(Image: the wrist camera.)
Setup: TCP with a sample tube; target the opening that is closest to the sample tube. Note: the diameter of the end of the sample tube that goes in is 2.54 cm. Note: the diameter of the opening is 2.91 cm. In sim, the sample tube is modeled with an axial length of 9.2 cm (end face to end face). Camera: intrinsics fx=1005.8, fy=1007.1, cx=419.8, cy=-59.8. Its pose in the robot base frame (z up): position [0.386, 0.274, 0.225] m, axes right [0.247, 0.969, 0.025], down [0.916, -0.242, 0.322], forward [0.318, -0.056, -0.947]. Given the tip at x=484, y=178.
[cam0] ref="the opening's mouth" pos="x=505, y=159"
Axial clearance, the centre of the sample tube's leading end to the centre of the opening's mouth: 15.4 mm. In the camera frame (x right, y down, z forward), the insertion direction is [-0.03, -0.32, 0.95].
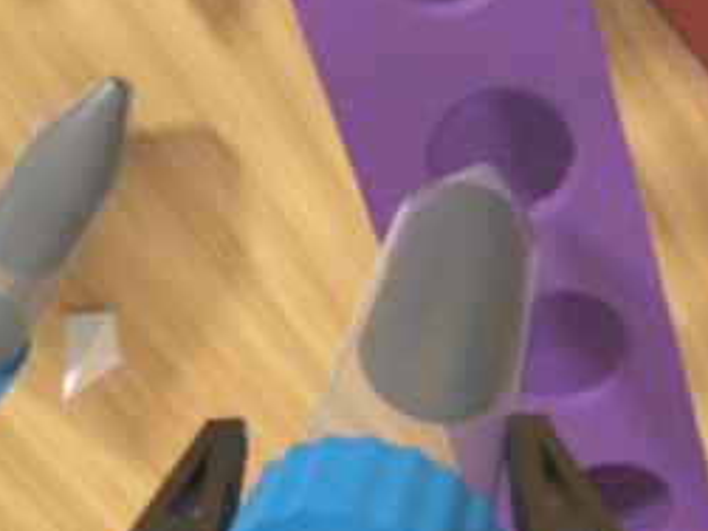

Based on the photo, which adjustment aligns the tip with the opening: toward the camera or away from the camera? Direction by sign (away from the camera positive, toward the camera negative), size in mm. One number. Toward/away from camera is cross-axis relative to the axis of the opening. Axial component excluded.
+6
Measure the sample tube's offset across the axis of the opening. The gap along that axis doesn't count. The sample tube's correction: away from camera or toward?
Away from the camera.
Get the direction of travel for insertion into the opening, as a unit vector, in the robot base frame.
[0.00, 0.00, -1.00]
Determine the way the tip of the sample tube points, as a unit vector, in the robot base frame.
[0.08, 0.22, -0.97]
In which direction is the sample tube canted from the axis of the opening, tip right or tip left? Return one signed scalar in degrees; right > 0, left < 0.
+13.2
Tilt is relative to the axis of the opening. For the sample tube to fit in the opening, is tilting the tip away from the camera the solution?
No
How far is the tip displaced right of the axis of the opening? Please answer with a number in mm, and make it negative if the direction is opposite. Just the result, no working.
-5
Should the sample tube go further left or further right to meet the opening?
right
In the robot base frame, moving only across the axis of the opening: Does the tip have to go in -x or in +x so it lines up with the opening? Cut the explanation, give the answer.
+x
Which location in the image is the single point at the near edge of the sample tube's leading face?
x=482, y=163
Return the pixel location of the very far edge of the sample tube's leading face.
x=487, y=193
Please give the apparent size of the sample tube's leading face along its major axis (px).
34
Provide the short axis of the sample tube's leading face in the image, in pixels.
29
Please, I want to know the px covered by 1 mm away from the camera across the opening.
4.3
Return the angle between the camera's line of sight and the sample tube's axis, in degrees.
31.7
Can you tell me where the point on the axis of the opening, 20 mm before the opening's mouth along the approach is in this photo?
x=517, y=215
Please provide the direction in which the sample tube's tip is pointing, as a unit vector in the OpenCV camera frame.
[0.21, -0.29, 0.93]
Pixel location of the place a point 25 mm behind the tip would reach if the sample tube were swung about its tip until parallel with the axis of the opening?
x=497, y=260
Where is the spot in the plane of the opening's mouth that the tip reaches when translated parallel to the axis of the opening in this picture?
x=478, y=137
